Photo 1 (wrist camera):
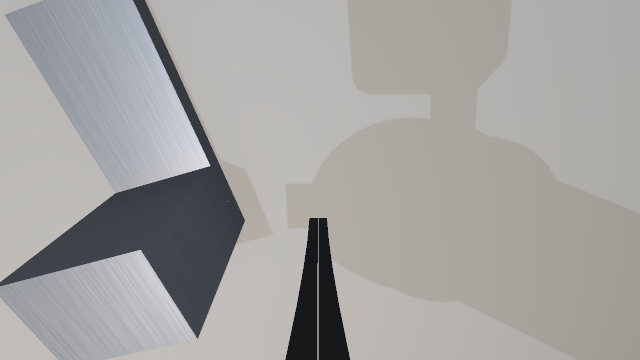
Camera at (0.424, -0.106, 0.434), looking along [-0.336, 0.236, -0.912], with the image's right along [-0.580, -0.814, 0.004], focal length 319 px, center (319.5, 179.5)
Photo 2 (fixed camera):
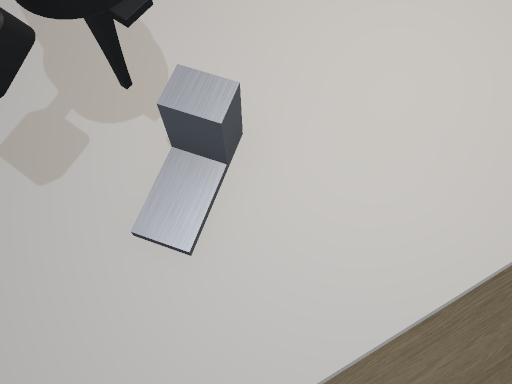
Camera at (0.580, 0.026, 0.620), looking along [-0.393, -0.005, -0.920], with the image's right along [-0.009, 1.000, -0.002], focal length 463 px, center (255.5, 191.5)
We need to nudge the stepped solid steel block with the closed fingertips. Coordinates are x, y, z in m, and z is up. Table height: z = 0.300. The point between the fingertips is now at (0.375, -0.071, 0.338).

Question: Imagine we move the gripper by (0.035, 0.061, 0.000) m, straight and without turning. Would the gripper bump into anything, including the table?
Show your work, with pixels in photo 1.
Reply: Path of the gripper's tip: (318, 223) to (124, 241)
Height above the table: 0.038 m to 0.038 m
After 0.037 m, a finger hits the stepped solid steel block at (171, 302).
Answer: Yes.
